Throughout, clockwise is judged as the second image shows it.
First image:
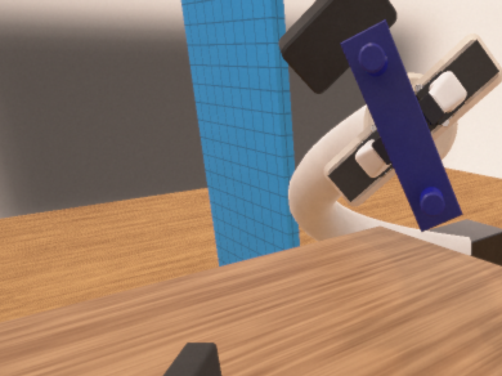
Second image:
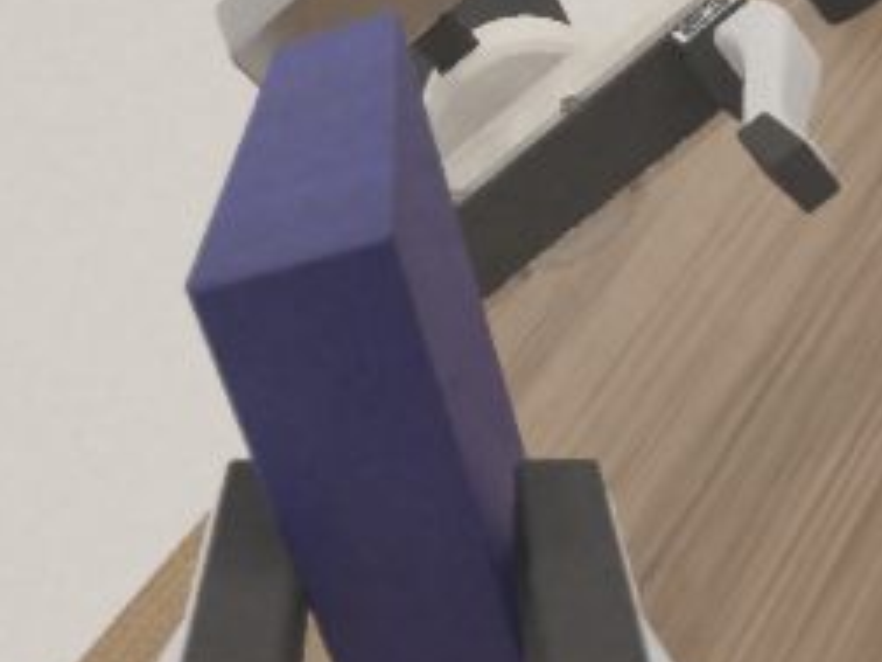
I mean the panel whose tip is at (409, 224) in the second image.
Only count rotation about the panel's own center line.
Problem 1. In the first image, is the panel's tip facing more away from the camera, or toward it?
toward
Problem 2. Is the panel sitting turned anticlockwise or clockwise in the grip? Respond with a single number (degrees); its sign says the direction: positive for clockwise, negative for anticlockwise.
-16
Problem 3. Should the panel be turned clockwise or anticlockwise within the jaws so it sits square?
clockwise
